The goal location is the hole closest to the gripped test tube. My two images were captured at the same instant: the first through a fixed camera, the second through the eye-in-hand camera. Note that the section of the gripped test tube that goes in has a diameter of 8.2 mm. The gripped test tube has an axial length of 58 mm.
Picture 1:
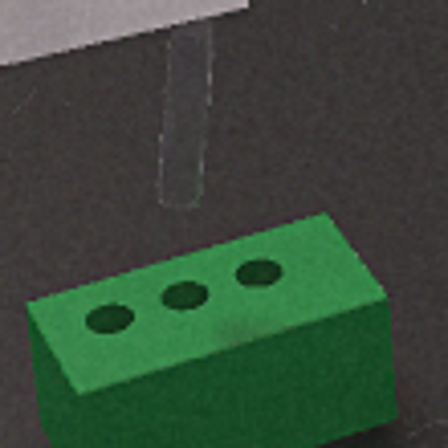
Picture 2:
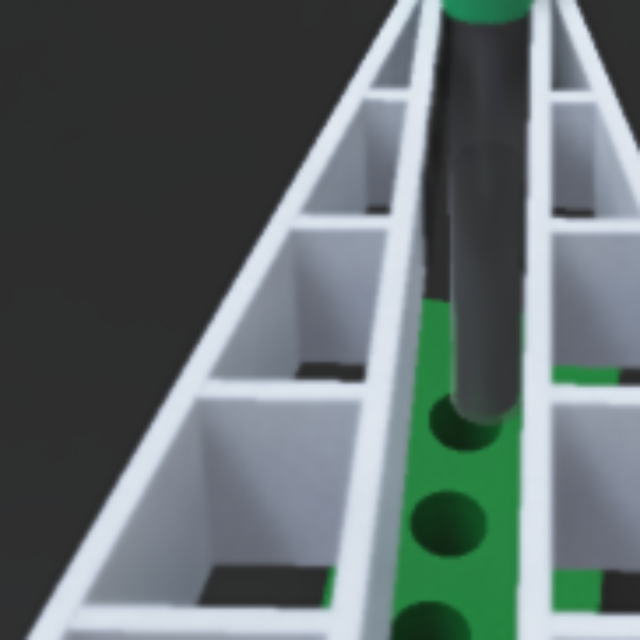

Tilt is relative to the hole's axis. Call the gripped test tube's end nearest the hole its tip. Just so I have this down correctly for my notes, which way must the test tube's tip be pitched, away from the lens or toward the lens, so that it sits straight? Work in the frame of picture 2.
Away

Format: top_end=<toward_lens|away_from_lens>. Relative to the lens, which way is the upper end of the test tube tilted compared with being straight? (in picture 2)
top_end=away_from_lens

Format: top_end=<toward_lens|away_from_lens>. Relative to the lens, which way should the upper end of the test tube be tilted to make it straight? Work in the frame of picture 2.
top_end=toward_lens

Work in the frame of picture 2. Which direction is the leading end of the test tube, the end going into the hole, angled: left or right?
right

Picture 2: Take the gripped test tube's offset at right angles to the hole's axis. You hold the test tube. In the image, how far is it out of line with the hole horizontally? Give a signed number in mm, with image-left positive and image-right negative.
-3.1 mm

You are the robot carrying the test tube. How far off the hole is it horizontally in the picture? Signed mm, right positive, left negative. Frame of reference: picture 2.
+3.1 mm

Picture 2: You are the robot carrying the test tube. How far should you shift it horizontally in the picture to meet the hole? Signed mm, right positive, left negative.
-3.1 mm
